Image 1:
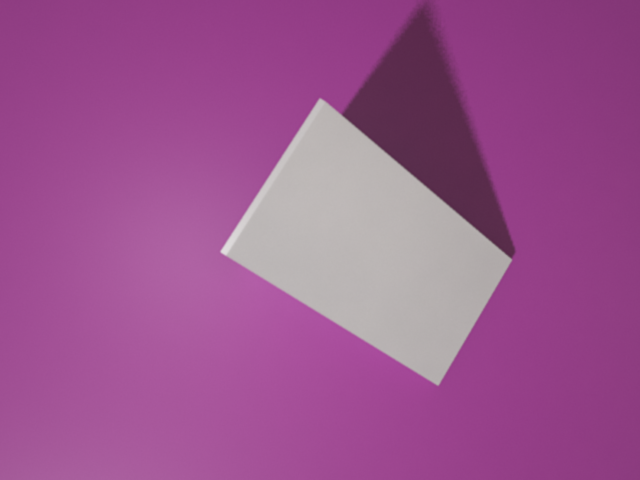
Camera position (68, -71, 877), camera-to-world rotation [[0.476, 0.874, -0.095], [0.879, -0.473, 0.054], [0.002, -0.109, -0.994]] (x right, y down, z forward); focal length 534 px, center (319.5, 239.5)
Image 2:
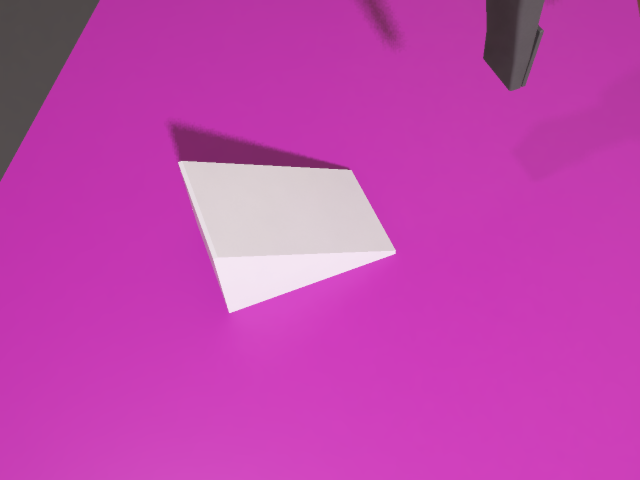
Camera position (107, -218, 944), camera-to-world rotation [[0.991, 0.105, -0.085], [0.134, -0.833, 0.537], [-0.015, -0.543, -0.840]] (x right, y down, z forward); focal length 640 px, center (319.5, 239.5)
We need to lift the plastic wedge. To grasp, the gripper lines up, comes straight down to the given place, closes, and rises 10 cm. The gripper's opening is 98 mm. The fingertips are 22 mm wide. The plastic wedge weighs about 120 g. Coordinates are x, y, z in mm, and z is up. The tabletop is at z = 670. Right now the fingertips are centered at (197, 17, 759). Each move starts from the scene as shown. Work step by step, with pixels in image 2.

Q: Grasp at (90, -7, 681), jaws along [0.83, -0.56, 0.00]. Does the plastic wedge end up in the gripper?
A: Open fingertips: (281, 126) and (425, 222)
Their height above the table: 11 mm
Way in: clear.
The fingers overlap it by 2 mm from their tips.
They meet a corner or a slope.
That's too steep for friction to hold.
Answer: No

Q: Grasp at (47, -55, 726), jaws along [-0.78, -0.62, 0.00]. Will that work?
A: Open fingertips: (134, 233) and (338, 139)
Their height above the table: 56 mm
Way in: clear.
Between the pads: nothing. They close 6 mm short of it.
Answer: No
